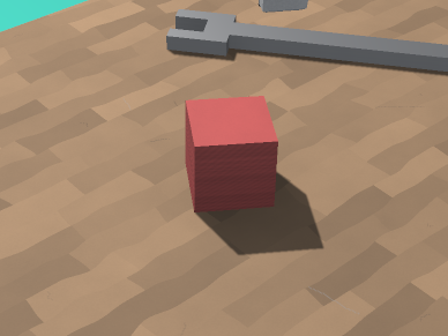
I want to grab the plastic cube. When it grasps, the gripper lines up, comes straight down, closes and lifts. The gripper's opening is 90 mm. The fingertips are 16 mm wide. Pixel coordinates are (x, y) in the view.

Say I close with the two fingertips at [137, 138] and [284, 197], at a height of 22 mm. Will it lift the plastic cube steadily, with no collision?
No
